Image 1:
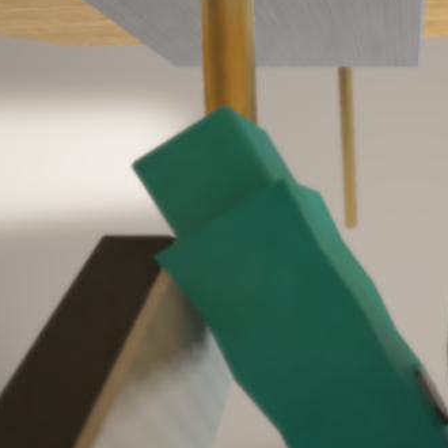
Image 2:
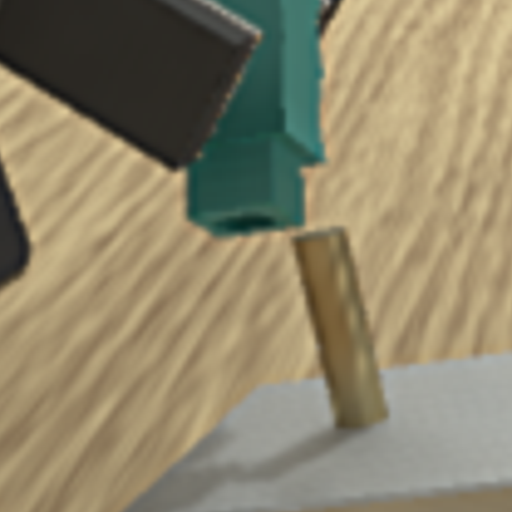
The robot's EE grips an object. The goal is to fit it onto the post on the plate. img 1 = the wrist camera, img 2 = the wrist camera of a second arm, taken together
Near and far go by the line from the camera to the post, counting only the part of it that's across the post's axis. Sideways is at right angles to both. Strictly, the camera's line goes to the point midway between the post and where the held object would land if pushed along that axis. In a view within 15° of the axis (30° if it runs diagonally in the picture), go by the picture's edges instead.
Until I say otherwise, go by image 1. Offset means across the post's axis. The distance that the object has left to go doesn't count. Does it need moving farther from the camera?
Yes.

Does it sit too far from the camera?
No.

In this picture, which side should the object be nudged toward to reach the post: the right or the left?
It should be nudged toward the right.

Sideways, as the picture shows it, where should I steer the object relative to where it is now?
Further right
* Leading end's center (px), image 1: [204, 145]
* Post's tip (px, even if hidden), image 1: [232, 136]
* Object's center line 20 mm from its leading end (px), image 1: [306, 308]
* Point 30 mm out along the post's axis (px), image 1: [241, 372]
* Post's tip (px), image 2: [318, 233]
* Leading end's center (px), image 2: [244, 222]
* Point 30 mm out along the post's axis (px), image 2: [264, 3]
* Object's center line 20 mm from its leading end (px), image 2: [242, 78]
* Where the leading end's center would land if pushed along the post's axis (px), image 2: [249, 244]
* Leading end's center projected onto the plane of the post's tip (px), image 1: [203, 117]

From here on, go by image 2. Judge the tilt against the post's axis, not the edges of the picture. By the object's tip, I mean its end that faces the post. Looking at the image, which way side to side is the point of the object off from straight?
Left

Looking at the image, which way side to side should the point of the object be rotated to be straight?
Right
